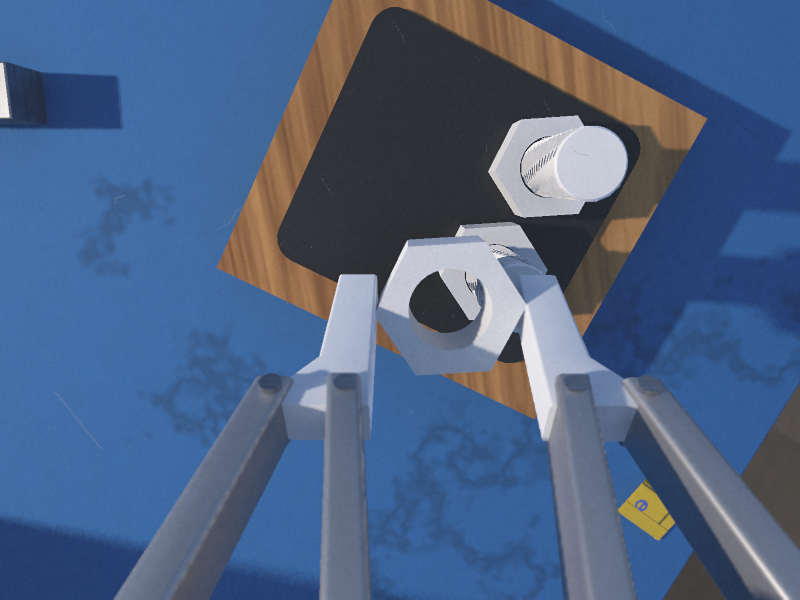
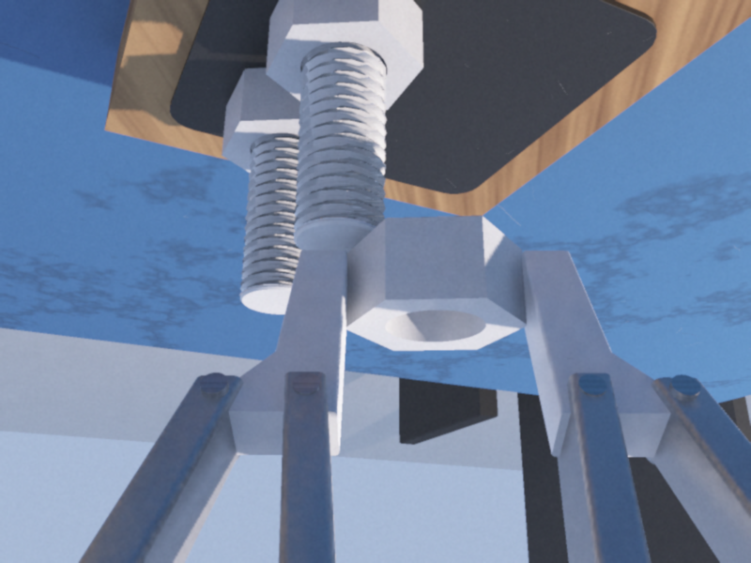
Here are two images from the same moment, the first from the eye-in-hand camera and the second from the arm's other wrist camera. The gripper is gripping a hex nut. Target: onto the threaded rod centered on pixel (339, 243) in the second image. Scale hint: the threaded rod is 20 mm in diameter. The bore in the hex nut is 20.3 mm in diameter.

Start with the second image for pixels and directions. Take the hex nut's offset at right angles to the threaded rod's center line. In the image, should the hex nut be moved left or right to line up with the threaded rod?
Left

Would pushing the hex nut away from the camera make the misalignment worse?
Yes

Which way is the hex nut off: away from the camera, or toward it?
away

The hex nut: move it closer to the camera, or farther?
Closer
